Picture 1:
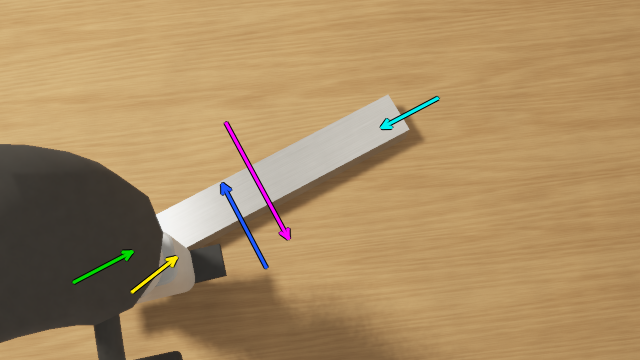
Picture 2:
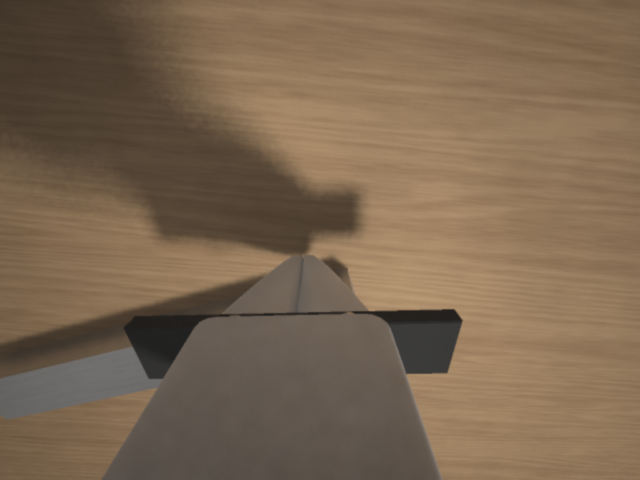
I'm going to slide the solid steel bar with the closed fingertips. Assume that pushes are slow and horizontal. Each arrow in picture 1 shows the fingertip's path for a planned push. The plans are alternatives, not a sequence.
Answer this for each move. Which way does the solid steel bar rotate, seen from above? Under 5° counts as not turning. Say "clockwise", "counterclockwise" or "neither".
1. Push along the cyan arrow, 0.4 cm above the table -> neither
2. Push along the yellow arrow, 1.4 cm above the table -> neither
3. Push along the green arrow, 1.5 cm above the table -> neither
